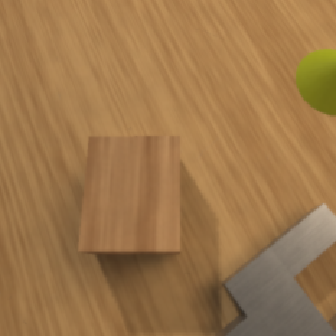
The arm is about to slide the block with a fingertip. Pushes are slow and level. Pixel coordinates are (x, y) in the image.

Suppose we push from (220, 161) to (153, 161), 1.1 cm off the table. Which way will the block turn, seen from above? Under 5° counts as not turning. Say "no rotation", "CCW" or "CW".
CCW

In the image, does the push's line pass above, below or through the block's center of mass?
Above it

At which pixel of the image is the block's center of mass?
(136, 197)

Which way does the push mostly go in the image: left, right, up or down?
left
